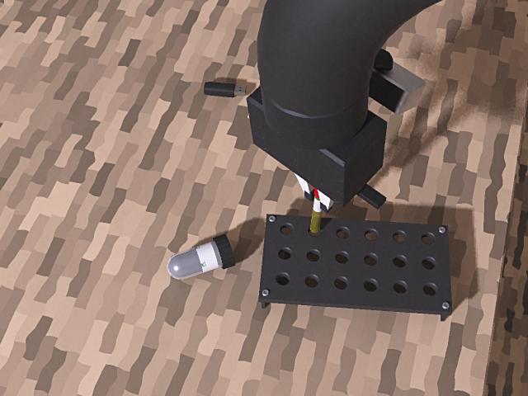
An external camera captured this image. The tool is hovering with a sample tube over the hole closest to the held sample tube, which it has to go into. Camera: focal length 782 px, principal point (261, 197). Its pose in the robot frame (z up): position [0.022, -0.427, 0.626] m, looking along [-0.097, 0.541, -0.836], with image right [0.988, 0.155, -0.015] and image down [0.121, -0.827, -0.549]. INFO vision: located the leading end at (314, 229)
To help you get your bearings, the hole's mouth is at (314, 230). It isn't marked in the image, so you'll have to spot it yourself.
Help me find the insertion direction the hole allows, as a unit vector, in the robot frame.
[0.00, 0.00, -1.00]
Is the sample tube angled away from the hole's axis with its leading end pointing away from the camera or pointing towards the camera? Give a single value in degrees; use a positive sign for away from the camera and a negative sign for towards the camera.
-8.8
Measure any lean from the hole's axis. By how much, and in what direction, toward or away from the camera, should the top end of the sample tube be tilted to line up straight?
8.8° toward the camera
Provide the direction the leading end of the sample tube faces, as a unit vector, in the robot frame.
[-0.04, -0.16, -0.99]
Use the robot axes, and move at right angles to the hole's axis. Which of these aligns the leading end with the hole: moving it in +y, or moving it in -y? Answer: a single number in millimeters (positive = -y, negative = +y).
-0.7
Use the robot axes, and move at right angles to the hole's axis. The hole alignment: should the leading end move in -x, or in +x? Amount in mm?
+x, 0.2 mm
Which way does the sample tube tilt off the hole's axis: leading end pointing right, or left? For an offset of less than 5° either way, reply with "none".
none
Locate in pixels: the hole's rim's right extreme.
(321, 231)
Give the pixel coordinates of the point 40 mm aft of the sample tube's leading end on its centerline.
(319, 199)
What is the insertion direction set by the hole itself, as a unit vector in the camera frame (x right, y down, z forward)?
[0.02, 0.55, 0.84]
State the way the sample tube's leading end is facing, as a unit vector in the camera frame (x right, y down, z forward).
[-0.05, 0.67, 0.74]
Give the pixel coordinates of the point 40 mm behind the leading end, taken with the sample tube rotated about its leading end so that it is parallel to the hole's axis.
(316, 205)
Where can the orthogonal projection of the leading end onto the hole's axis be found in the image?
(315, 229)
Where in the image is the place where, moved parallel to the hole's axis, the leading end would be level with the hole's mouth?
(314, 231)
